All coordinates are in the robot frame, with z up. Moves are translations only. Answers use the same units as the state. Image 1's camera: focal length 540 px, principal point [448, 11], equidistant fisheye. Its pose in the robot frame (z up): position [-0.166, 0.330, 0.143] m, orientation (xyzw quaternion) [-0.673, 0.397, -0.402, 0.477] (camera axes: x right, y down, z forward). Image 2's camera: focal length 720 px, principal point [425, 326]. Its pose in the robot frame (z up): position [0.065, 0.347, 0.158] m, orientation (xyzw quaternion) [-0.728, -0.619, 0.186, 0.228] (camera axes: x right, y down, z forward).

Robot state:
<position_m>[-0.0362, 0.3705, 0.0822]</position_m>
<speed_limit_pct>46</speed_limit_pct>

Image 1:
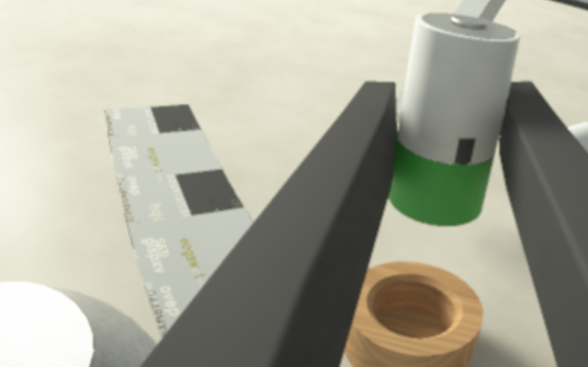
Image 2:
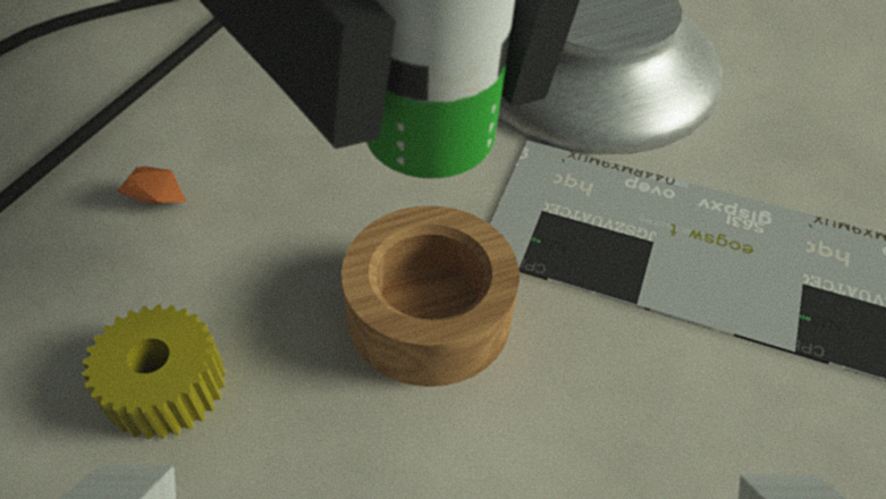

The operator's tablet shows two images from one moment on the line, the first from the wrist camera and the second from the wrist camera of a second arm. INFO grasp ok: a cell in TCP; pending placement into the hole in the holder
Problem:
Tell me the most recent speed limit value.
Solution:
46%
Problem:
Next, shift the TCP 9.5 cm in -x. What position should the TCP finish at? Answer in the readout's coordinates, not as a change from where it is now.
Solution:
[-0.1312, 0.3705, 0.0822]
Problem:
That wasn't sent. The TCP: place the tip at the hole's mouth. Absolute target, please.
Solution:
[-0.0347, 0.3711, 0.0401]
